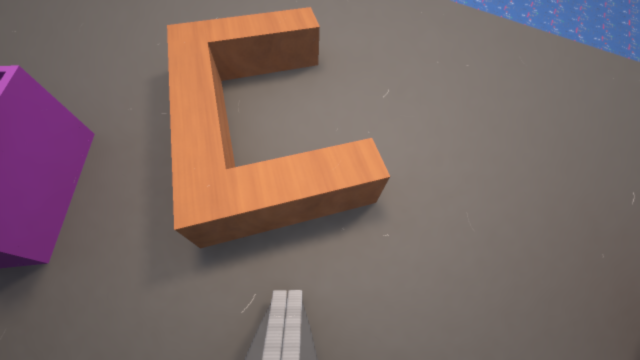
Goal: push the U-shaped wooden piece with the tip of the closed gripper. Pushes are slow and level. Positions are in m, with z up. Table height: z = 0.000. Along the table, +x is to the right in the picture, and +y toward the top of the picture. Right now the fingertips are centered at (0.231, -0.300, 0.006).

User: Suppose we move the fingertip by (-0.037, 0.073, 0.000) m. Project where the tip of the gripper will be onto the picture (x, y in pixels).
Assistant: (233, 163)

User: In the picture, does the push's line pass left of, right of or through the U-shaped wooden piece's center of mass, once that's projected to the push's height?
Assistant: Left of it

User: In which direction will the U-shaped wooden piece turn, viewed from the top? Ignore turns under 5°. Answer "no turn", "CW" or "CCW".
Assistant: CW
